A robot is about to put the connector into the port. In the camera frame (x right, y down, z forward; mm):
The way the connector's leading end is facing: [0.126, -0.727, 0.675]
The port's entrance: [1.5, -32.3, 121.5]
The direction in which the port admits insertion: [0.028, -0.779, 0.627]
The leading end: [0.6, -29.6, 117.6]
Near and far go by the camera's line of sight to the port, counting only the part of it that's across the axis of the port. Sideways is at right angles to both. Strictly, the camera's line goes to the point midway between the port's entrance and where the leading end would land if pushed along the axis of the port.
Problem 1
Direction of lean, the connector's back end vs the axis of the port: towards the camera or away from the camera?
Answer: towards

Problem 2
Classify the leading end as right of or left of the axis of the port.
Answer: left

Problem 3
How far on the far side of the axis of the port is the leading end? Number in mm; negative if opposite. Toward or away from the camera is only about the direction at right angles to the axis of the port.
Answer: -1.4

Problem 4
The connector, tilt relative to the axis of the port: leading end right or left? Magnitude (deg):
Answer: right, 6°
